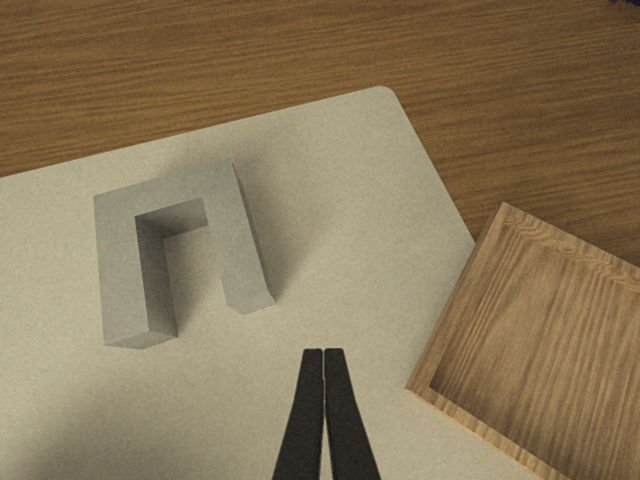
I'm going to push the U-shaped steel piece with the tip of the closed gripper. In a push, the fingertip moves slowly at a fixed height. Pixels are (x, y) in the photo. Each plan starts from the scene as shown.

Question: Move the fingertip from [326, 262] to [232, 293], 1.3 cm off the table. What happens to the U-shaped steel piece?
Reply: It slides, and turns clockwise by about 25° (seen from above).

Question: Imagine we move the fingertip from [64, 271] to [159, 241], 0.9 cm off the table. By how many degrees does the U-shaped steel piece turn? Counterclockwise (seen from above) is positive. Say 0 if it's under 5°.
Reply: -10

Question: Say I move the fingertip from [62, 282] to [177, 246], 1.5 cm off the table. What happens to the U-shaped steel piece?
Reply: It slides along with almost no turn.
